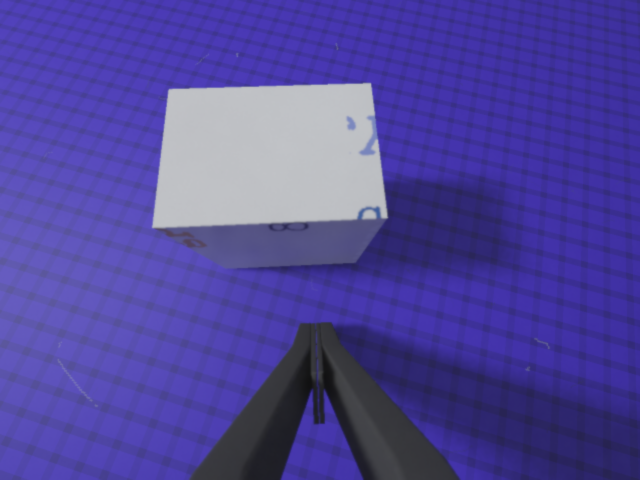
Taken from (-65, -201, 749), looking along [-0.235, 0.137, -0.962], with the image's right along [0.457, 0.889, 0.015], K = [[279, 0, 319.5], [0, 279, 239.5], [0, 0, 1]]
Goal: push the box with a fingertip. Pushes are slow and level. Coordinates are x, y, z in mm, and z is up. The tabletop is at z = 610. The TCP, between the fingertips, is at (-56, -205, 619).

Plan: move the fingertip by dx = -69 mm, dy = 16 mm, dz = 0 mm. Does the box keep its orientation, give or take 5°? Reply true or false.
true

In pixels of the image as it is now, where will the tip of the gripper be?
(282, 197)

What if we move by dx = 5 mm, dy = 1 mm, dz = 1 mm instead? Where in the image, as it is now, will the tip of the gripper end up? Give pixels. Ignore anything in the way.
(325, 351)
